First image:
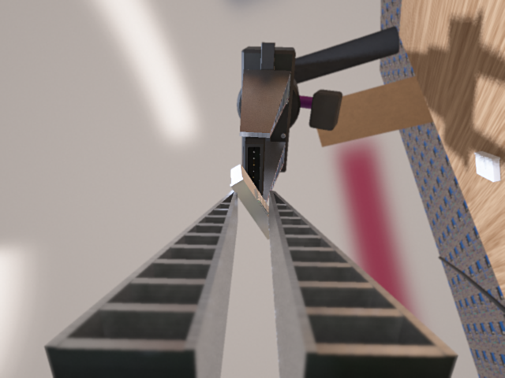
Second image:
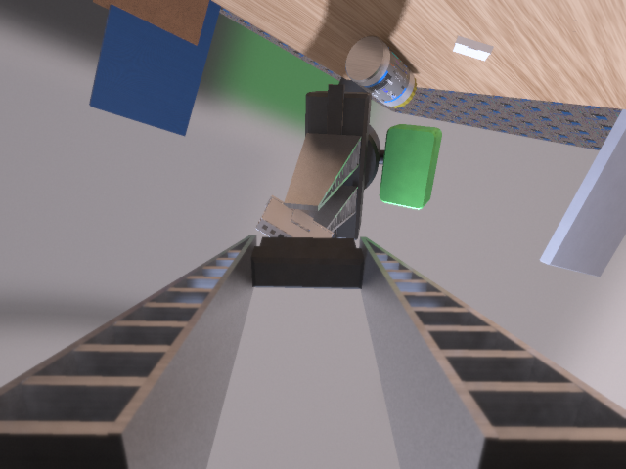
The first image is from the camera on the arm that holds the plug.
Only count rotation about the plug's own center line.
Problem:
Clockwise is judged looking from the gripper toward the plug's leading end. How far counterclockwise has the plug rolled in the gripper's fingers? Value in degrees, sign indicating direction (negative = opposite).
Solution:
+31
